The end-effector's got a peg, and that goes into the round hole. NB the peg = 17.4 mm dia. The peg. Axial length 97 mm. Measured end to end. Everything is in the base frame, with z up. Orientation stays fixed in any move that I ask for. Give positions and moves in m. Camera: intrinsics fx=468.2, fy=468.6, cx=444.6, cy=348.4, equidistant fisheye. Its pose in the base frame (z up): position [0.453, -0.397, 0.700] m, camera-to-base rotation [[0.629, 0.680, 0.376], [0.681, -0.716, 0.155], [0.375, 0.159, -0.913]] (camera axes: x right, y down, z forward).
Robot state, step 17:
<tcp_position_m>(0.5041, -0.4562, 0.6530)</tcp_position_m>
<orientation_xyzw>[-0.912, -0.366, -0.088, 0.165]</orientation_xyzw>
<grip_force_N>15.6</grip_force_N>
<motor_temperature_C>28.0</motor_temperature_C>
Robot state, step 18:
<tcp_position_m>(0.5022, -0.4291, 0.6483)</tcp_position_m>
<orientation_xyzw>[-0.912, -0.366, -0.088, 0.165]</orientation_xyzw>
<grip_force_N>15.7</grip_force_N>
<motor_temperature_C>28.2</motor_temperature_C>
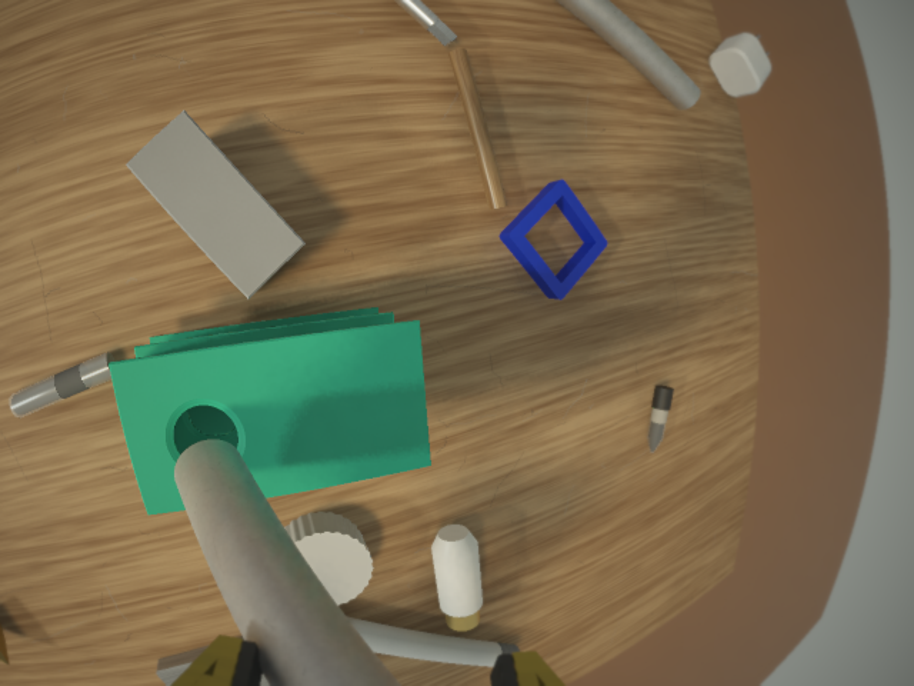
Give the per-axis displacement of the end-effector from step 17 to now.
(-0.0019, 0.0271, -0.0047)

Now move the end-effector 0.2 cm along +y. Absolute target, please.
(0.5022, -0.4271, 0.6483)

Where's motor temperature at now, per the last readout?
28.2 C
